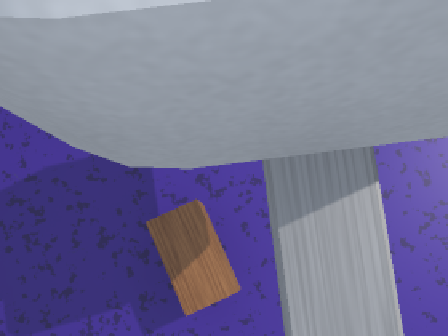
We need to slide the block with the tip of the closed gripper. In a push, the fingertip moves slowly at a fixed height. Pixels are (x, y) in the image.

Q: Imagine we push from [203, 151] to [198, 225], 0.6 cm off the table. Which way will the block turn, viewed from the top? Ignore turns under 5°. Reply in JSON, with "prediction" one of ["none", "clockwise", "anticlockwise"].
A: {"prediction": "none"}
